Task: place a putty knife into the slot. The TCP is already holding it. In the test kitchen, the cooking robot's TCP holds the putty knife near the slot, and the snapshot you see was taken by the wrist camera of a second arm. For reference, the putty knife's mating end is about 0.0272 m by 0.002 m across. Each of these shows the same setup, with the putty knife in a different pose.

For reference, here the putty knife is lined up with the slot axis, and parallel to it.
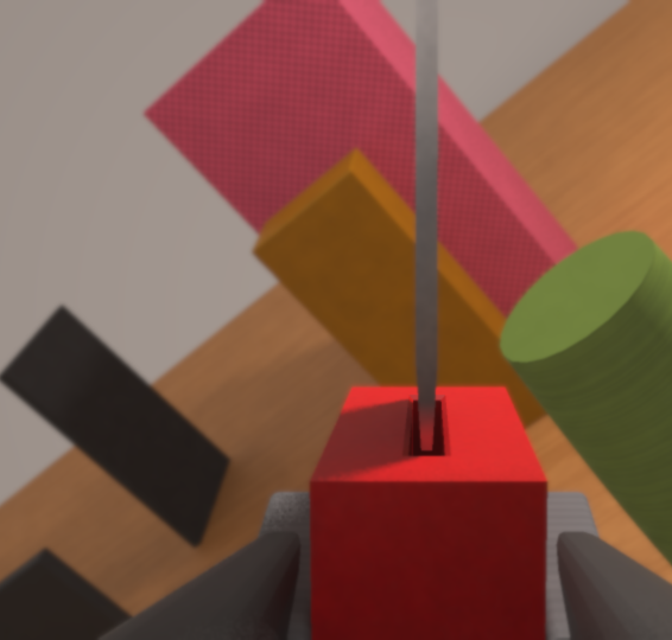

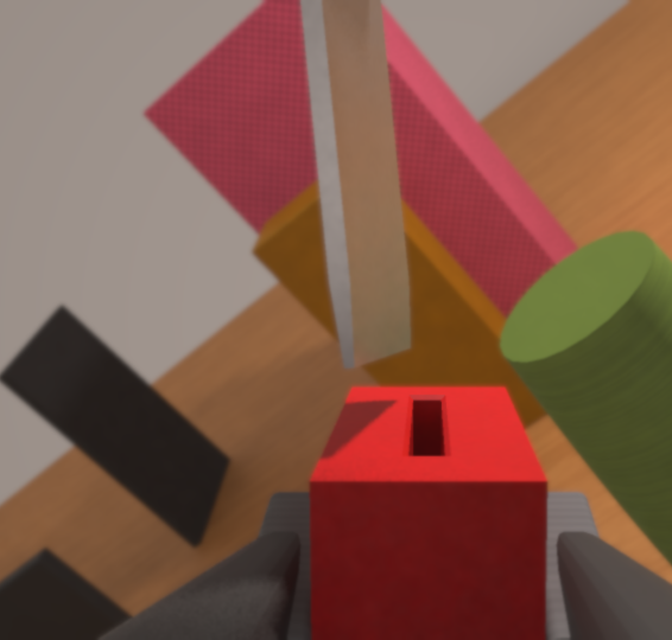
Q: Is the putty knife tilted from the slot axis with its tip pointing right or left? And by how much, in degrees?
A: right, 6°
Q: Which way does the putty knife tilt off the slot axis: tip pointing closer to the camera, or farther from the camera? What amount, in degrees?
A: closer, 5°
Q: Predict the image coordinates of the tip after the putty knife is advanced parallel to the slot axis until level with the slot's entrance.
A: [382, 421]

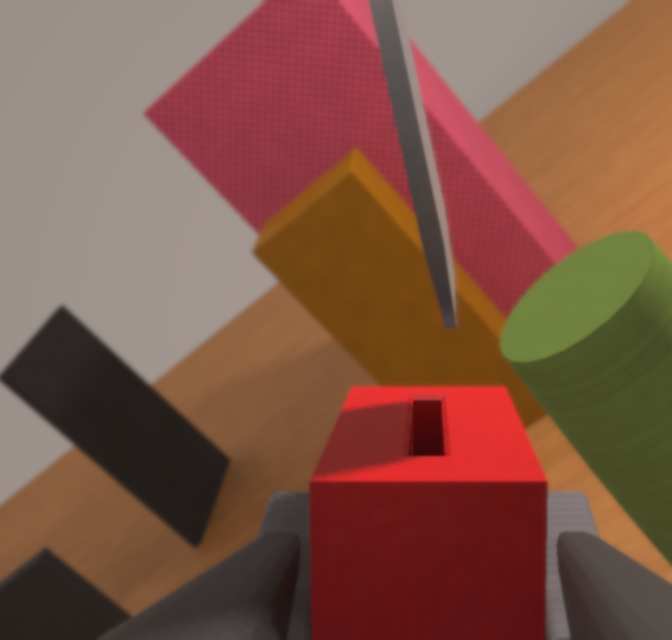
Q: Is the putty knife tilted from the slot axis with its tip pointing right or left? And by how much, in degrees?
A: right, 12°
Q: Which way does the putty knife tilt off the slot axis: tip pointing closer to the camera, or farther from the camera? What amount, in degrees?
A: farther, 7°
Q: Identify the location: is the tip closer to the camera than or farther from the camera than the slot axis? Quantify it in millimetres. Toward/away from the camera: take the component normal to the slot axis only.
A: farther, 2 mm
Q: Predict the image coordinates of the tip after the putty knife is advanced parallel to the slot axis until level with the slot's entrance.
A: [450, 417]

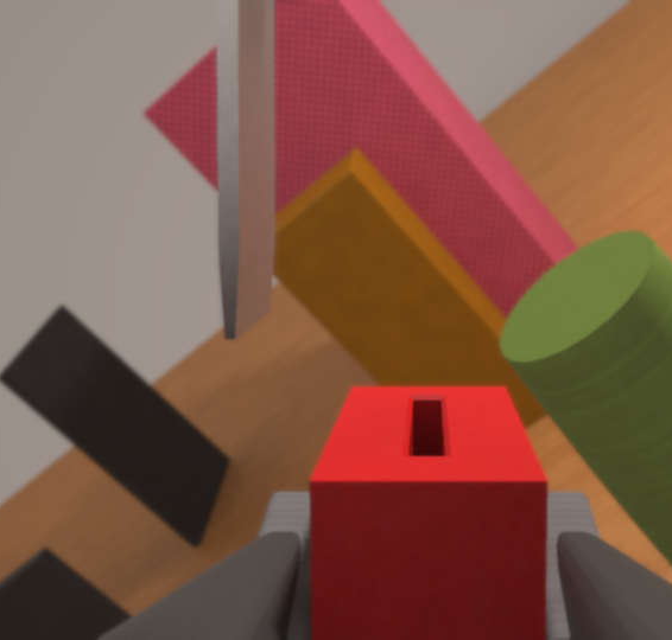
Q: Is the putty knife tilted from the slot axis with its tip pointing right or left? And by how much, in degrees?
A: left, 1°
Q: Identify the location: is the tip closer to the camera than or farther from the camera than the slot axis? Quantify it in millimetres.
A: farther, 7 mm
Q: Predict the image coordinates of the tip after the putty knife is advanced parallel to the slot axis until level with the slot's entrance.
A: [252, 410]

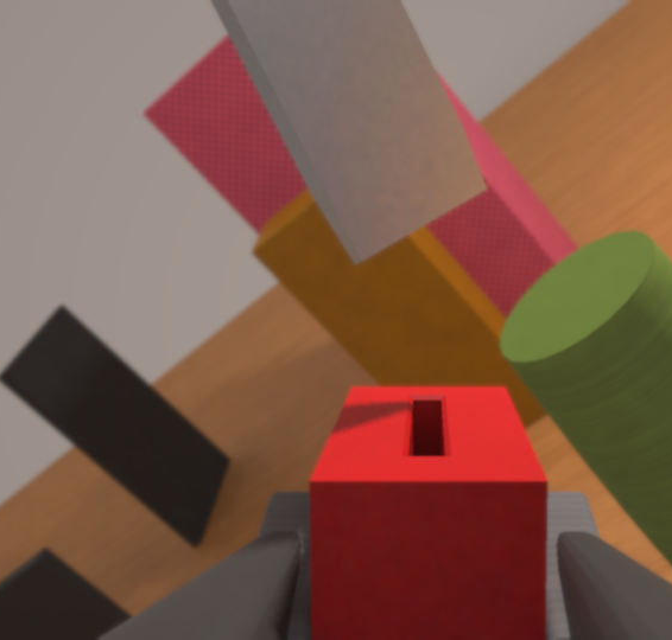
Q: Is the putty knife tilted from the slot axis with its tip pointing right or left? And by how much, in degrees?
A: right, 27°
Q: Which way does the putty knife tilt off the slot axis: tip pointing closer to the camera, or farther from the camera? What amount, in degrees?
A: farther, 2°
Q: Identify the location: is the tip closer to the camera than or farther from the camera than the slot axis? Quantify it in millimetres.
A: farther, 7 mm
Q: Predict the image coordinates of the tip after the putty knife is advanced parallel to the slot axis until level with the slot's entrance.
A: [427, 408]

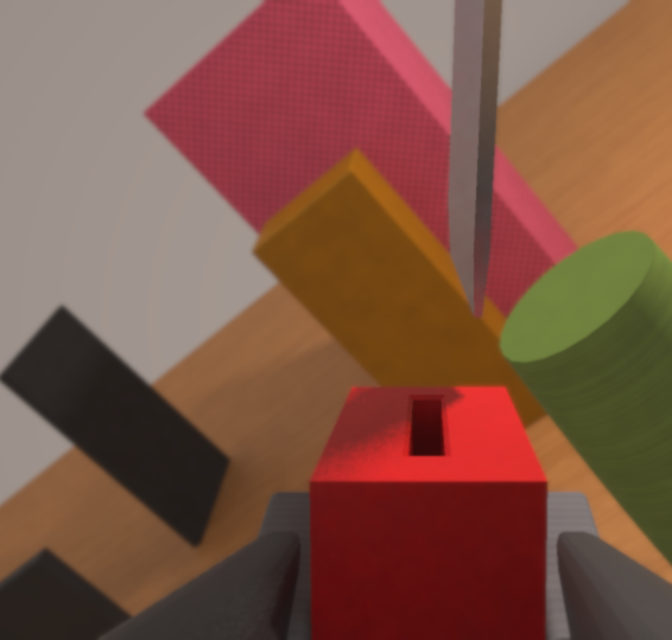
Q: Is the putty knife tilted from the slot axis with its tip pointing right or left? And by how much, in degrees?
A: left, 2°
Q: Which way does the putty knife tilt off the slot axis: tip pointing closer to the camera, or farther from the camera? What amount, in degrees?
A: farther, 15°
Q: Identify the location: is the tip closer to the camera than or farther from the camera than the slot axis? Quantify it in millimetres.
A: farther, 29 mm
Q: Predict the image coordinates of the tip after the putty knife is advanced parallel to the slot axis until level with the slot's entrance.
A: [464, 375]

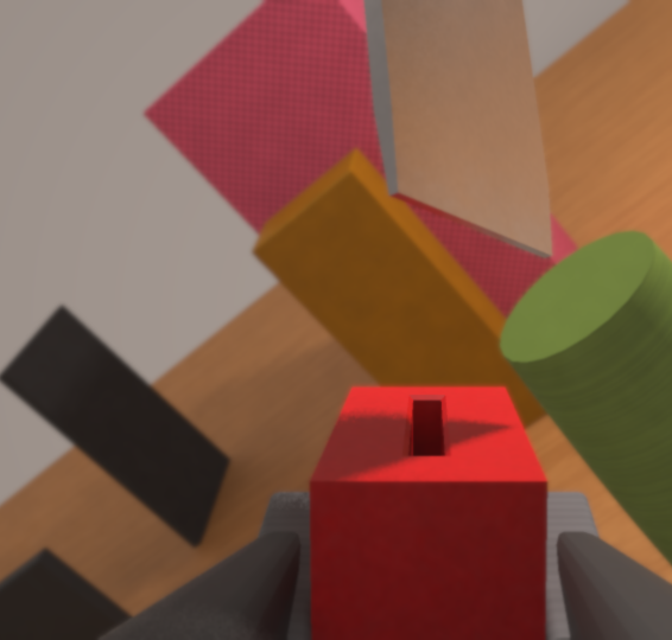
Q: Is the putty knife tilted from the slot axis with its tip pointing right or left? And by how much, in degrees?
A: right, 6°
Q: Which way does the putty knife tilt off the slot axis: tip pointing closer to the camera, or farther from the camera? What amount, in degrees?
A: closer, 21°
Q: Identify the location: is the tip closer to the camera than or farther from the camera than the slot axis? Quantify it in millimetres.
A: closer, 8 mm
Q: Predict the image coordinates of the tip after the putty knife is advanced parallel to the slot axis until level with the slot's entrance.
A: [478, 439]

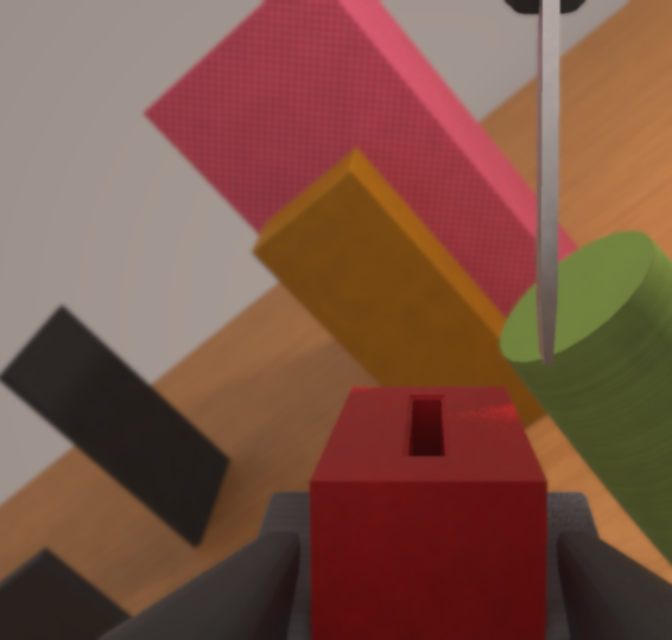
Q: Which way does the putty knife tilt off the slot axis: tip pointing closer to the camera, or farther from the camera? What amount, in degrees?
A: closer, 4°
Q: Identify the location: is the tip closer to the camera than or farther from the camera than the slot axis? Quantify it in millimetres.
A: farther, 28 mm
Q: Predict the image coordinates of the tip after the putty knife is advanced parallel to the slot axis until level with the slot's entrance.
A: [544, 378]
